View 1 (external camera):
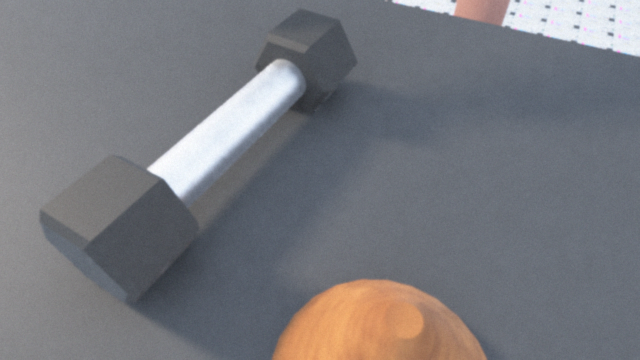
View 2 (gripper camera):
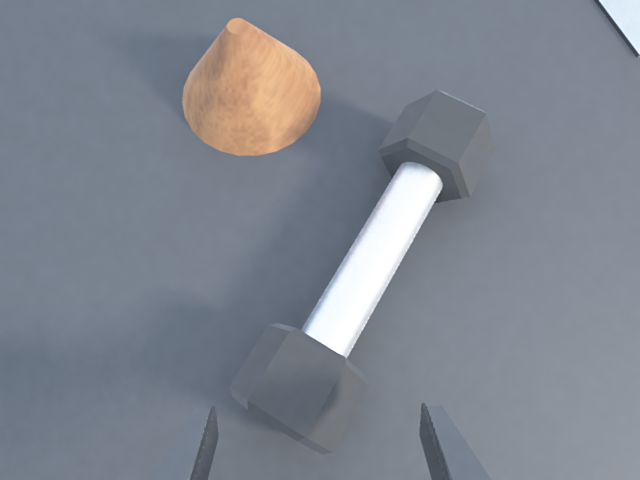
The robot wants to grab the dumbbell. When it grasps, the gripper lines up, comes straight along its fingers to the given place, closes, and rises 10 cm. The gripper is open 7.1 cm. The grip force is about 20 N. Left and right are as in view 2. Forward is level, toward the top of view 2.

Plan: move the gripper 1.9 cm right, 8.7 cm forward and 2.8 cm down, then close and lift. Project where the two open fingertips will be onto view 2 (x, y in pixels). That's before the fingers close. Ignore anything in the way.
[283, 221] and [436, 220]

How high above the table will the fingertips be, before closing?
3.6 cm

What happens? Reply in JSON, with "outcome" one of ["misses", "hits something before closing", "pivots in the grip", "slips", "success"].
{"outcome": "slips"}
